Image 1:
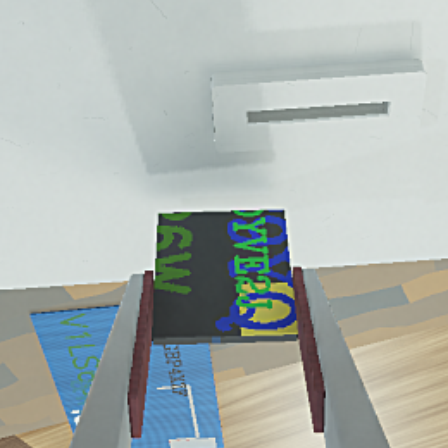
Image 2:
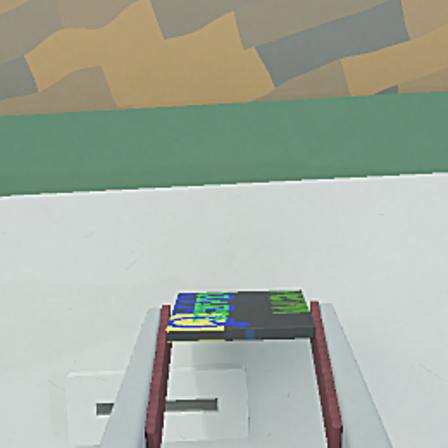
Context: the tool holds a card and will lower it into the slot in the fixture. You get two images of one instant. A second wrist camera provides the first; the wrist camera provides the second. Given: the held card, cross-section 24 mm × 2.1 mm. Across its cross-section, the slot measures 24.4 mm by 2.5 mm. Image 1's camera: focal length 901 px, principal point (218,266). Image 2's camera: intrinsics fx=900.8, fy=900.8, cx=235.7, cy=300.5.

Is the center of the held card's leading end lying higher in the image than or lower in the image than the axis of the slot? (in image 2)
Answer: Higher
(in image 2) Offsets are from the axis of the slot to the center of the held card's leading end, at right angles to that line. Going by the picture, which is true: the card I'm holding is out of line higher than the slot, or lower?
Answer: higher
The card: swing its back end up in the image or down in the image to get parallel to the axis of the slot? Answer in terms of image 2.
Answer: Up
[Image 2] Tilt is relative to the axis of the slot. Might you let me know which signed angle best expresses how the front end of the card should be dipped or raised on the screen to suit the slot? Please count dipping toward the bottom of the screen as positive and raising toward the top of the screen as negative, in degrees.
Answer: +3°
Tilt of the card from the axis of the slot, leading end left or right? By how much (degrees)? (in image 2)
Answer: Left, 2 deg
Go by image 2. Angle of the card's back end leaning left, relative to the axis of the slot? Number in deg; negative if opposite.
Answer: -2
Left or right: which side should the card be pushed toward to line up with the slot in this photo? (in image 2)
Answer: left
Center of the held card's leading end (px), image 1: (221,214)
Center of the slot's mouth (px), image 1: (318,113)
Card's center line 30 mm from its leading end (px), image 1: (224,330)
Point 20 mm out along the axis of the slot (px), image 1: (334,190)
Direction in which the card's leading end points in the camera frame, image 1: [-0.02, -0.69, 0.73]
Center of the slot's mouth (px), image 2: (156,407)
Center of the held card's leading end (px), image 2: (239,296)
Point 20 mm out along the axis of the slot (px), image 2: (143,436)
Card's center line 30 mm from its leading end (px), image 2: (240,331)
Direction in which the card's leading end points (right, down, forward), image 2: [0.00, -0.19, 0.98]
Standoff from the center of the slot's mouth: 0.6 mm
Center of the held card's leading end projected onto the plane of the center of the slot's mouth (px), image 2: (239,296)
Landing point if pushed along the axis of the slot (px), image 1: (221,212)
